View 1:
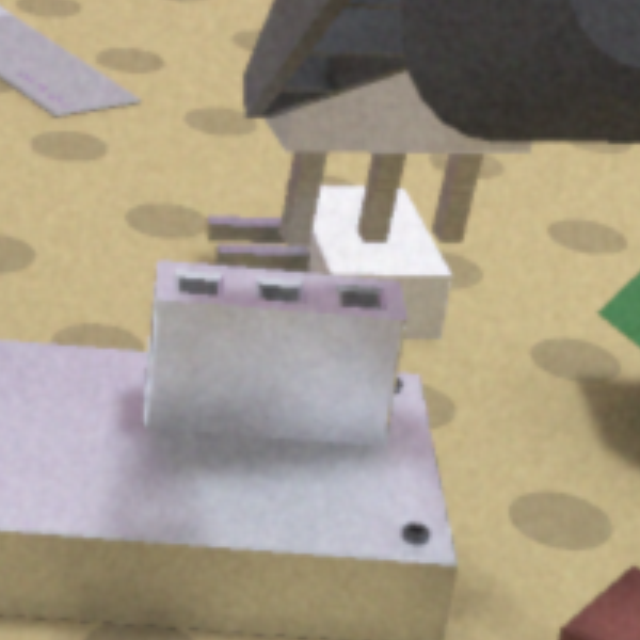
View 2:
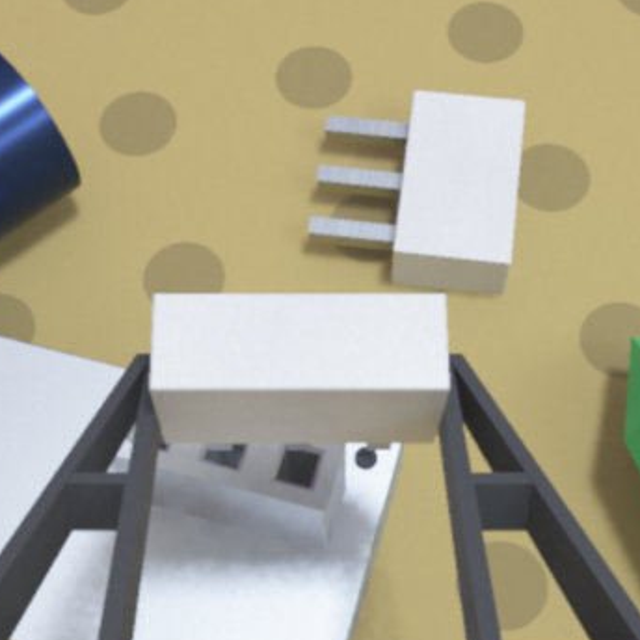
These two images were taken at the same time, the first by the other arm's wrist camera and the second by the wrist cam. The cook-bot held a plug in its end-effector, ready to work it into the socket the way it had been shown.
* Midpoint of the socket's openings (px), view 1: (280,290)
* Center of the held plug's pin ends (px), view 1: (371,237)
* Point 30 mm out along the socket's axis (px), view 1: (304,100)
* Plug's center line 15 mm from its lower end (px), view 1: (391,145)
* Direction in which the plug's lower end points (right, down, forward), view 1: [-0.15, 0.85, 0.50]
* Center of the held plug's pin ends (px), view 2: (299,438)
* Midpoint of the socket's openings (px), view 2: (225,445)
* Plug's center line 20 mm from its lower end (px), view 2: (299,393)
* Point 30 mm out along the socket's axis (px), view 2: (207,367)
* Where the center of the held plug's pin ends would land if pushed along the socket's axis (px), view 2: (301,460)
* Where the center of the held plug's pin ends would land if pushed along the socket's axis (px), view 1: (363,294)
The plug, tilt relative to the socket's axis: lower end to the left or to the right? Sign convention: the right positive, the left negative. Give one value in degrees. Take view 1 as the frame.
-3
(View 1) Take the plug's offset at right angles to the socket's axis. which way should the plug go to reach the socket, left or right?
left
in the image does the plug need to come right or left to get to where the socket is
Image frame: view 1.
left
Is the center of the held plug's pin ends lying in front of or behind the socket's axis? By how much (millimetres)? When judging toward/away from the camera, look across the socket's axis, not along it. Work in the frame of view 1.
2.4 mm behind
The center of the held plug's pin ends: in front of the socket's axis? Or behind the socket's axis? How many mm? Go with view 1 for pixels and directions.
2.4 mm behind
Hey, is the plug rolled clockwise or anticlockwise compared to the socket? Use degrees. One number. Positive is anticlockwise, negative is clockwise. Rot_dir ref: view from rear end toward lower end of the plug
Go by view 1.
16
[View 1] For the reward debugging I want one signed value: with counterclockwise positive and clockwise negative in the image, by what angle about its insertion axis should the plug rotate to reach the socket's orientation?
-16°
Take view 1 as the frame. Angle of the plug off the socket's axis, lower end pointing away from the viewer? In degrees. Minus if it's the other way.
2
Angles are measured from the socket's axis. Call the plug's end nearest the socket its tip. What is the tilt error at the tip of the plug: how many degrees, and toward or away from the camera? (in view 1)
2° away from the camera
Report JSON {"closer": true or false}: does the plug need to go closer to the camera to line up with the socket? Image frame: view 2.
{"closer": false}
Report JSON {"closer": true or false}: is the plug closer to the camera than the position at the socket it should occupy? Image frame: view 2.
{"closer": true}
